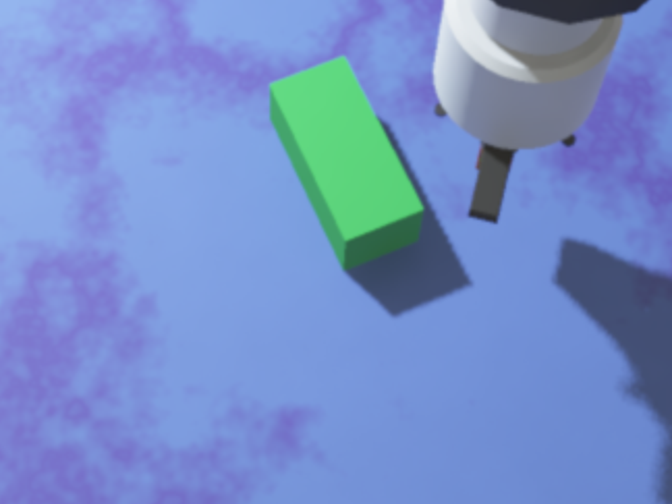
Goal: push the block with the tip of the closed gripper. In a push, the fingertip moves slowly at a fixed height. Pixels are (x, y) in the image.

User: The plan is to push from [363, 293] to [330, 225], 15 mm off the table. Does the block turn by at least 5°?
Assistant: Yes
